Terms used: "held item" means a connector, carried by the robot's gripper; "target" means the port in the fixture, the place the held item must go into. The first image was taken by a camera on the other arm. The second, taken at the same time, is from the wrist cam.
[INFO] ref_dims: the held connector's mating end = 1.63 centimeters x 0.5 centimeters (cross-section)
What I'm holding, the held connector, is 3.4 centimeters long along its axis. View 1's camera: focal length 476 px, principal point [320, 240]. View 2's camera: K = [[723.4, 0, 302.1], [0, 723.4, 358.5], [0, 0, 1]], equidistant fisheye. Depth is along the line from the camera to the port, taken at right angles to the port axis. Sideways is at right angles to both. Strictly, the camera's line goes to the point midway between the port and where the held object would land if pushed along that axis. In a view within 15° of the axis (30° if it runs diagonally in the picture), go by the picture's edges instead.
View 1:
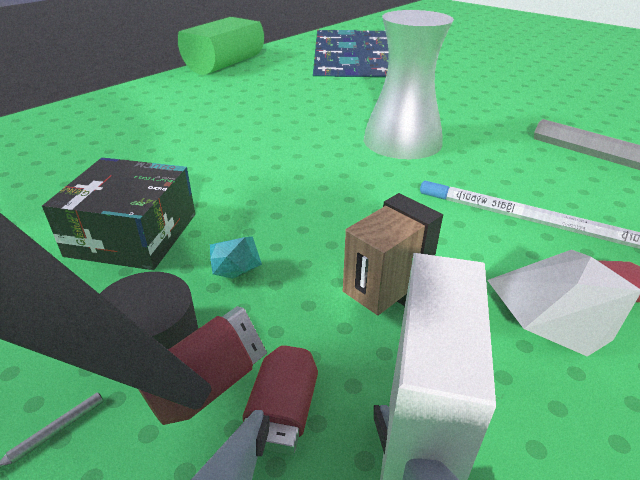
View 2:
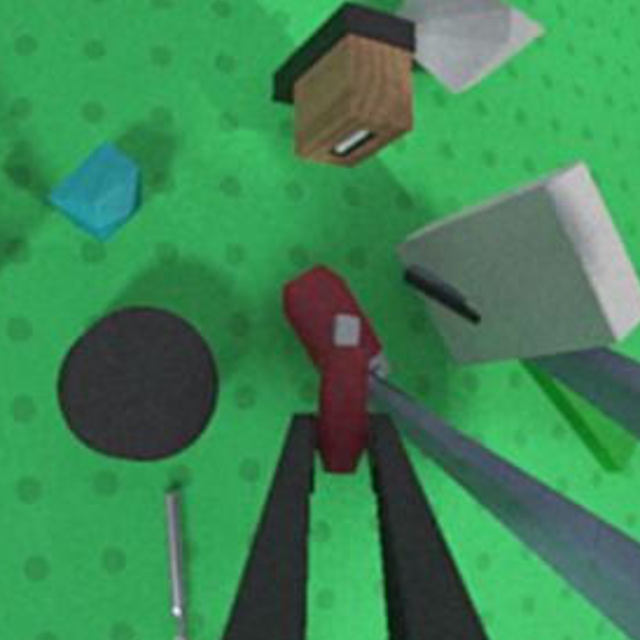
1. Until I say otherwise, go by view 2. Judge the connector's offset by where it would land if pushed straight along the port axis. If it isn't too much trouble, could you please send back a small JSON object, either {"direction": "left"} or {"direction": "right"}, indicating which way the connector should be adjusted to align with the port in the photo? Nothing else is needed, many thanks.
{"direction": "right"}
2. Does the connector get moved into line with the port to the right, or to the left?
right
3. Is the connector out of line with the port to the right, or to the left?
left
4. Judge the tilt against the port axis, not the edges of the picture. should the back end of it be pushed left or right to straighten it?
right
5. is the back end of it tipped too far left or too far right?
left
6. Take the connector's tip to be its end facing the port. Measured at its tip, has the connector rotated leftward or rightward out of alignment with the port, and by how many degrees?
Rightward, 3°
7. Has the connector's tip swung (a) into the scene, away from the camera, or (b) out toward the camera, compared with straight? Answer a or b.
b
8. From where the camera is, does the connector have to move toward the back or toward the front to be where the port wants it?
back
